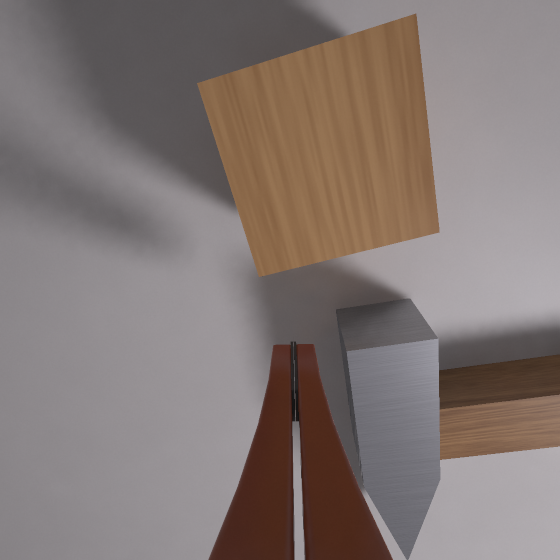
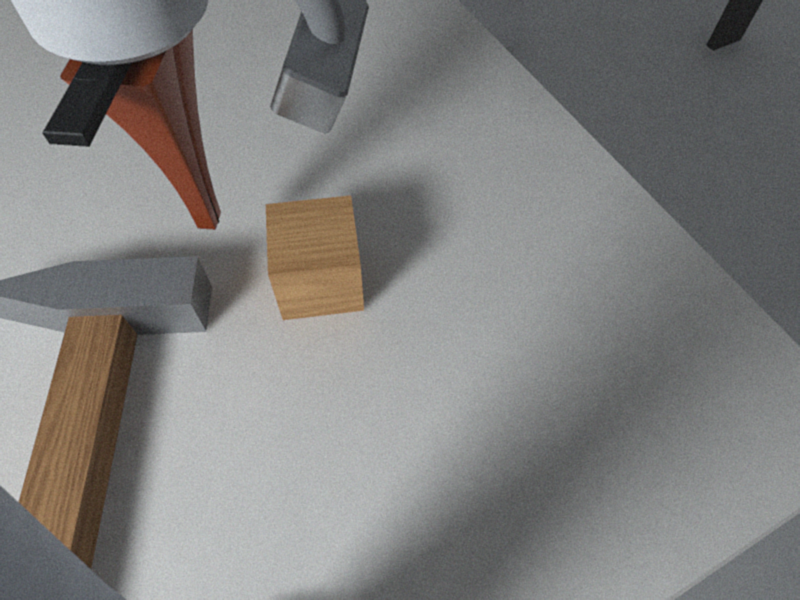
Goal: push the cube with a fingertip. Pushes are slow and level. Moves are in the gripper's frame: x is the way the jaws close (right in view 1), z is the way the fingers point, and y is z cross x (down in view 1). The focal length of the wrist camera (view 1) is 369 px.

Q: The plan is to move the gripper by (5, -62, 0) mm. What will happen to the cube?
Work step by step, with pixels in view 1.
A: The push goes from (293, 355) to (307, 158).
In view 1, it goes mostly up.
The center of mass is at (318, 154). Projected to the push's height, it's at (323, 159).
The push's line passes left of the center of mass.
Pushing up, left of the center of mass, turns it clockwise.
Answer: It slides, and turns clockwise by about 20° (seen from above).

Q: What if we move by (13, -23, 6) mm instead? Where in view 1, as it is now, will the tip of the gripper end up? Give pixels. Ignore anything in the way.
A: (331, 282)

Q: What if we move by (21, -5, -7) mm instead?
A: (364, 353)

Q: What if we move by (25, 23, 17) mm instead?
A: (359, 378)
